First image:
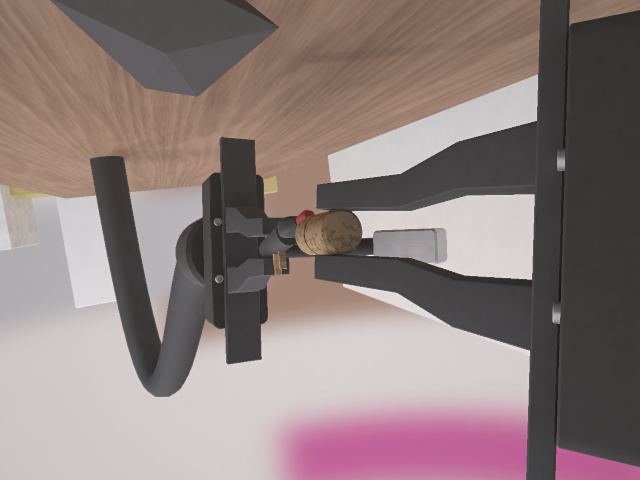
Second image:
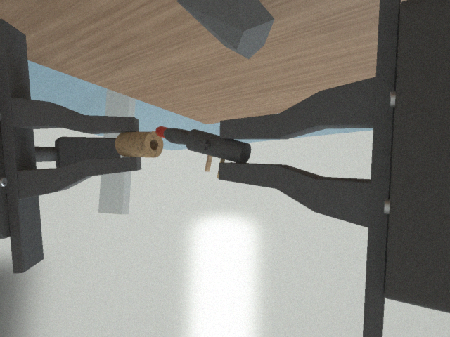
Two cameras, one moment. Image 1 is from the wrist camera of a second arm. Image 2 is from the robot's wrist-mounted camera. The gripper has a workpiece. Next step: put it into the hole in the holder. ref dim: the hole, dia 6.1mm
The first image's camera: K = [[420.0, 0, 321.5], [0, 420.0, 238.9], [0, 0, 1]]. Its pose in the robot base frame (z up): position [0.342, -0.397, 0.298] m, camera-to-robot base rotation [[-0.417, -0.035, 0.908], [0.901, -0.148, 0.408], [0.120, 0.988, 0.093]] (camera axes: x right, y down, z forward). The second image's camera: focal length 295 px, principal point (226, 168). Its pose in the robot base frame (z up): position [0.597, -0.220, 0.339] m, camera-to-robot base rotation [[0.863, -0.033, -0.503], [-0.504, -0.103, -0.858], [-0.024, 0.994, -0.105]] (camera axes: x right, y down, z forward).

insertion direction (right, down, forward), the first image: [0.41, -0.05, -0.91]
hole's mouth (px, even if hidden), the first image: (313, 235)

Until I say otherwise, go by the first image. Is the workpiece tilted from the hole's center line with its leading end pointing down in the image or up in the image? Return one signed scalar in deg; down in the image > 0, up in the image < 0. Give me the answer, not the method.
-12
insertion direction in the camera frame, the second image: [-0.86, -0.05, 0.51]
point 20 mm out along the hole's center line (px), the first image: (294, 238)
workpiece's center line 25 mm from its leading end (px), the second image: (194, 140)
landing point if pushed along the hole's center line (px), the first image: (312, 214)
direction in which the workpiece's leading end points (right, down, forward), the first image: [0.39, -0.25, -0.89]
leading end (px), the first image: (309, 215)

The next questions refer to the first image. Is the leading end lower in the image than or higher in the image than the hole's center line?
higher
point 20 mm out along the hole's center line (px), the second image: (182, 144)
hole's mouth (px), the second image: (154, 144)
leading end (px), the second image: (158, 130)
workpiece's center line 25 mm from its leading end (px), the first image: (288, 233)
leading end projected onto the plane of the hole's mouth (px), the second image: (154, 130)
